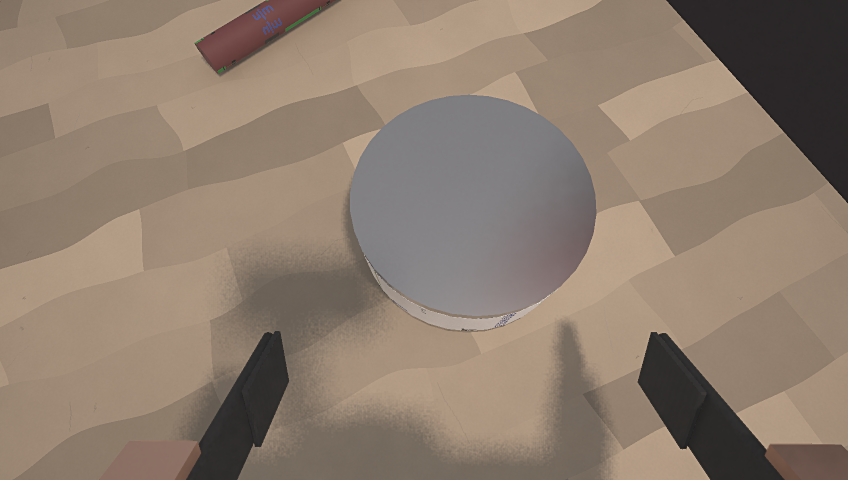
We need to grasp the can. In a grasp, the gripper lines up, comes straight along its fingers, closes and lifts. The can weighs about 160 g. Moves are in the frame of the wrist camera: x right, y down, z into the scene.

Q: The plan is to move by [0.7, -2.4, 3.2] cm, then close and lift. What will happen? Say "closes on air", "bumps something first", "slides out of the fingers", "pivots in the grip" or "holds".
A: holds

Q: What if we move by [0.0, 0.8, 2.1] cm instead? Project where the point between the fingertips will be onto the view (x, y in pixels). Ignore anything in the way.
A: [457, 363]

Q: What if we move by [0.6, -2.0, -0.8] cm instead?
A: [488, 292]
